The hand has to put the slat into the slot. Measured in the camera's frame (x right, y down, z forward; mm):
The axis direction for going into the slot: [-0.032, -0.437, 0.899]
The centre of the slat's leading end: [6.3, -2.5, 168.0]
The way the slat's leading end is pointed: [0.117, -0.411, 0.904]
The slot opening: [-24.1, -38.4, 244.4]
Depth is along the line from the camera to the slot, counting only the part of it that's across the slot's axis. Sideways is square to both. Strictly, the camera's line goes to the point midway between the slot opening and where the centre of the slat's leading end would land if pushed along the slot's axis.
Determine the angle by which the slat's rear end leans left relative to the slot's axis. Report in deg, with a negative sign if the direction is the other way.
9
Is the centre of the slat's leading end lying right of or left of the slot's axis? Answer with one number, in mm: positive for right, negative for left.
28
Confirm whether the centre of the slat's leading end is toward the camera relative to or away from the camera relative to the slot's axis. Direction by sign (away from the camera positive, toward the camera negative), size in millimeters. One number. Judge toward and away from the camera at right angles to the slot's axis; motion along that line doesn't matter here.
-2
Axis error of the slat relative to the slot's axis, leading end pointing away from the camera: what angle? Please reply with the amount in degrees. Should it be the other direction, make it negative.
1
